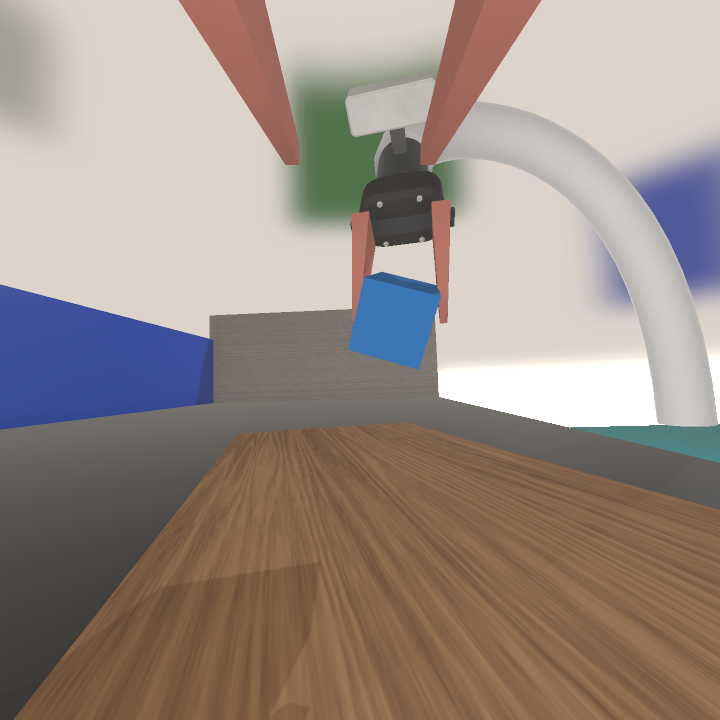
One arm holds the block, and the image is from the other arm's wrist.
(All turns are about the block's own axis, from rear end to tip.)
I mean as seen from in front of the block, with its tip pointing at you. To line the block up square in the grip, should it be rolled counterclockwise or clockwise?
counterclockwise
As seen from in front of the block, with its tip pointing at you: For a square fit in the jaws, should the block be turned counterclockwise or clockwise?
counterclockwise
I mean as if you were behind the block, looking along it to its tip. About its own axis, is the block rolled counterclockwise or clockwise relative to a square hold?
counterclockwise
